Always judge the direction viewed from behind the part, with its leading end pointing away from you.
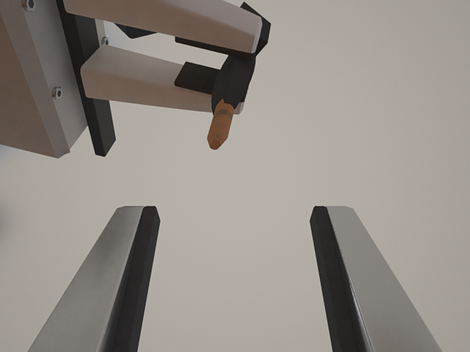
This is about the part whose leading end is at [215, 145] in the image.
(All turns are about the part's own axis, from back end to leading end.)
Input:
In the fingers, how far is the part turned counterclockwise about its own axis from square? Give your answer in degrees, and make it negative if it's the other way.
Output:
26.8
